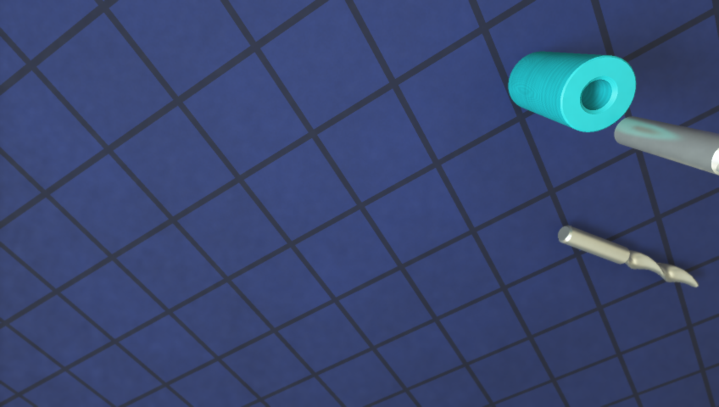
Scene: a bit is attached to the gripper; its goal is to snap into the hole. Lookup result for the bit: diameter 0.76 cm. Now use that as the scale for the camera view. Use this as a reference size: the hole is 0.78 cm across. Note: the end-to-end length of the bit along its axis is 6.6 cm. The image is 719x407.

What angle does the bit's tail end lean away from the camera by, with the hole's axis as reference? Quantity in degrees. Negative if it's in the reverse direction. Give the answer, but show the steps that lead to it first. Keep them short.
Leading end at (626, 130)
20 mm back along its center line: (691, 147)
If it were straight, that would be at (687, 150)
The difference has a component of 1.3 px farther from the camera
At about 4.1 px/mm, that's 1.3 / 4.1 = 0.3 mm
Its tail end leans asin(0.3 / 20) = 1° that way, so its leading end points closer to the camera
Answer: 1

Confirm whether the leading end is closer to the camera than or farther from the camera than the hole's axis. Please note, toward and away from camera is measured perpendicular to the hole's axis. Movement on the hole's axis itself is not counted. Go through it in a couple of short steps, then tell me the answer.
Leading end at (626, 130), hole at (598, 95)
Gap along the axis ≈ 0.3 mm
Pushed straight in, it lands at (625, 130)
Its miss has a component of 40.9 px farther from the camera
Scale that way ≈ 3.49 px/mm
Offset = 40.9 / 3.49 = 11.7 mm
Answer: Farther

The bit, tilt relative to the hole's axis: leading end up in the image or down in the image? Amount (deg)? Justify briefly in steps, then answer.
Leading end at (626, 130)
20 mm back along its center line: (691, 147)
If it were straight, that would be at (687, 150)
The difference has a component of 4.8 px up in the image
At about 5.13 px/mm, that's 4.8 / 5.13 = 0.9 mm
Its tail end leans asin(0.9 / 20) = 3° that way, so its leading end points down in the image
Answer: 3 degrees down

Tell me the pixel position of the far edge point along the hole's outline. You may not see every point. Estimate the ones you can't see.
(612, 99)

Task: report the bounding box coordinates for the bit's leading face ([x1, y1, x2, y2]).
[615, 118, 637, 141]

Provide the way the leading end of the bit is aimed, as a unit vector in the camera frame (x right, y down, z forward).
[-0.04, -0.37, 0.93]
